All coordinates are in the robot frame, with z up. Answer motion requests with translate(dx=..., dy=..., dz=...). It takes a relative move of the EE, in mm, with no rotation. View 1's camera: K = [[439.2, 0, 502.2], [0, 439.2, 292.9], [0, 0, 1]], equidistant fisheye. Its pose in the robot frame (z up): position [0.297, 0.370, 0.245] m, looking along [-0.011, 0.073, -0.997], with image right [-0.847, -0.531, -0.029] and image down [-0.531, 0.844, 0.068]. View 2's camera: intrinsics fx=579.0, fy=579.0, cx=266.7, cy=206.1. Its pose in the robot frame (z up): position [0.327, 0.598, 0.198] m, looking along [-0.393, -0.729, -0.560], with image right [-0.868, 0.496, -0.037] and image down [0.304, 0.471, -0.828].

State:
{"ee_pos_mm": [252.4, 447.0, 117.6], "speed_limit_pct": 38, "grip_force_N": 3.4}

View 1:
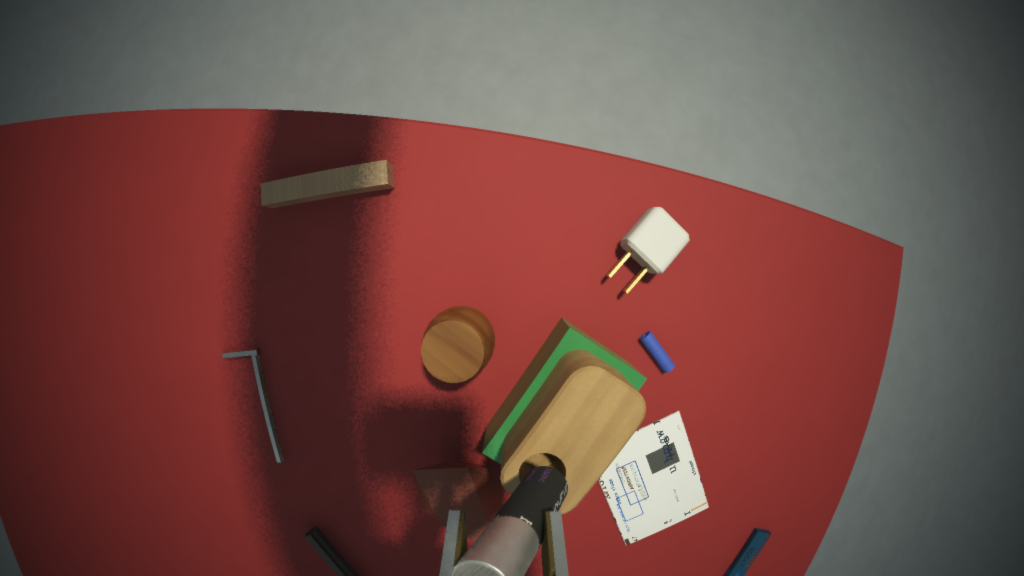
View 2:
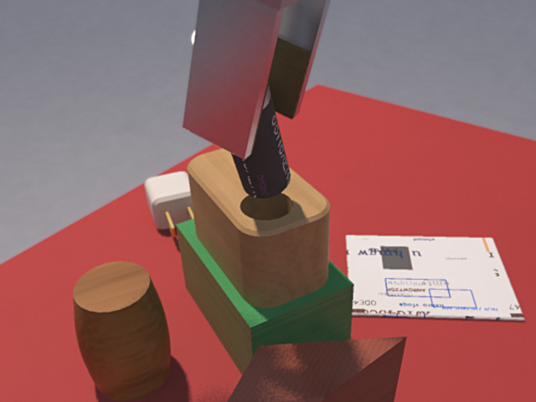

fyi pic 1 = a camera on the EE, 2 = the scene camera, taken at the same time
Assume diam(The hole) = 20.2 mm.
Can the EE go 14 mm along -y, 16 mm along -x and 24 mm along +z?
translate(dx=-16.0, dy=-14.0, dz=24.0)

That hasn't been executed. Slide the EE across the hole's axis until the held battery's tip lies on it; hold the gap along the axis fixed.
translate(dx=0.7, dy=0.5, dz=0.0)
